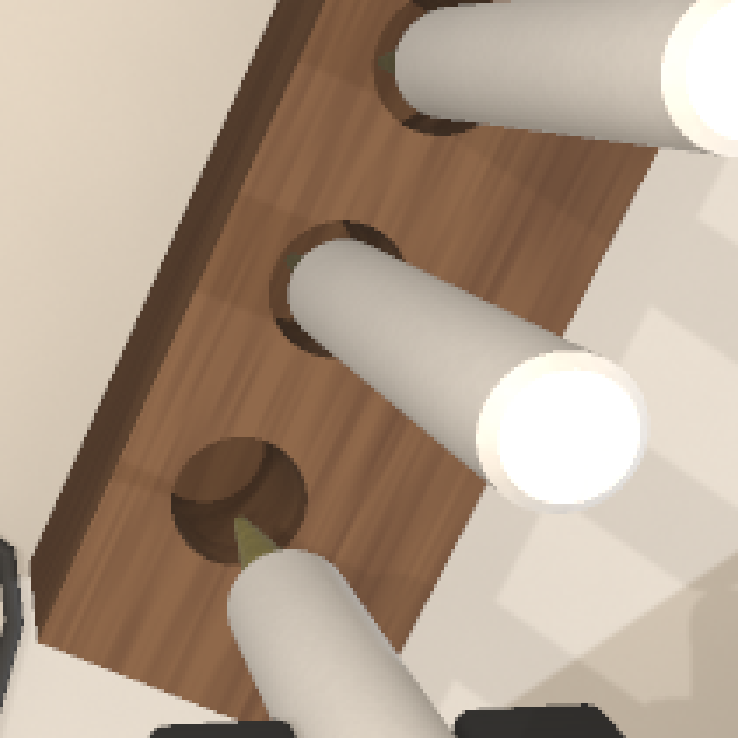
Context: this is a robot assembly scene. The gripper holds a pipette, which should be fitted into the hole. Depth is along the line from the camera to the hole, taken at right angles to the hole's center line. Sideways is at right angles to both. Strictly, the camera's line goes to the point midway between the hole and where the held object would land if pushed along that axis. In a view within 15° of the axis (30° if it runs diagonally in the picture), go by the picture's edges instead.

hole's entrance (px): [239, 501]

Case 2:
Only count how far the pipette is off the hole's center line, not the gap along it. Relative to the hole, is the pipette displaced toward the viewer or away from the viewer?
Away from the viewer

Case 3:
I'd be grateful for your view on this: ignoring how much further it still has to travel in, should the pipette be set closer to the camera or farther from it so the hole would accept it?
closer
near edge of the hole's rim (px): [206, 445]
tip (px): [240, 522]
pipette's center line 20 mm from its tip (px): [281, 594]

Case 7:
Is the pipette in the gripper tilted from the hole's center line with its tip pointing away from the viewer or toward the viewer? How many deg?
0 degrees
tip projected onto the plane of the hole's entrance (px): [235, 512]
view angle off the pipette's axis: 21 degrees
